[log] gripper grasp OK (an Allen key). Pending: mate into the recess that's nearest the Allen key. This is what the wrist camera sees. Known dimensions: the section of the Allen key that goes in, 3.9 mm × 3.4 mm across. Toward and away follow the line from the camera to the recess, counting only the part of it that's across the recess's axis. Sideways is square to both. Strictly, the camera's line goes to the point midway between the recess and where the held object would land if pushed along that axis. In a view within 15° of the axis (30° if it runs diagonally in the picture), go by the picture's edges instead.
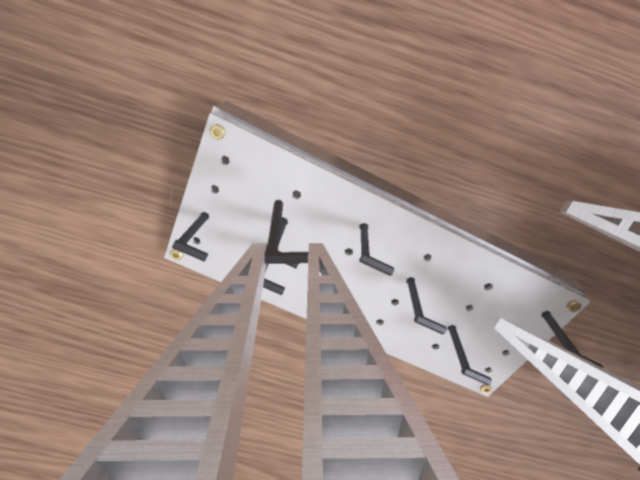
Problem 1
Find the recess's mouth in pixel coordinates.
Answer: [296, 194]

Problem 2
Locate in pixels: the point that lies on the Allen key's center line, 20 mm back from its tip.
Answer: [274, 232]

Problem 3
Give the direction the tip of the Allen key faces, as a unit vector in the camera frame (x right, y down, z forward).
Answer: [-0.02, -0.60, 0.80]

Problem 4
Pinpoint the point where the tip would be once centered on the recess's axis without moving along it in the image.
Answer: [289, 213]

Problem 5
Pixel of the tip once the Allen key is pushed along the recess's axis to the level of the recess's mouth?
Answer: [287, 185]

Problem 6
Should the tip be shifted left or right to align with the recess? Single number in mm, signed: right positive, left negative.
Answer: +5.4

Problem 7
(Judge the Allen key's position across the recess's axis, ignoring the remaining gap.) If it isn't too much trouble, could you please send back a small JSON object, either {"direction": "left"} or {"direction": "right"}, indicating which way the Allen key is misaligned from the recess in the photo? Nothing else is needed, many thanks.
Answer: {"direction": "left"}

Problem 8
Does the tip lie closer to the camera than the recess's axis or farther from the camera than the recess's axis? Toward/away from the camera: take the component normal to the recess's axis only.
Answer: closer

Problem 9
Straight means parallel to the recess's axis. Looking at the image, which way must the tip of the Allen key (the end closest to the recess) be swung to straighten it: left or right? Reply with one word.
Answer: right

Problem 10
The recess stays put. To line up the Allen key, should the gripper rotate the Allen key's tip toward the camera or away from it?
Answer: Rotate the tip 6.2° away from the camera.

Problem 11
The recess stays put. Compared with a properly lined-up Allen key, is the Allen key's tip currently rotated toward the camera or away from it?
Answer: The tip is rotated 6.2° toward the camera.

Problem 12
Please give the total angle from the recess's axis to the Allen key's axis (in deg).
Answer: 11.0
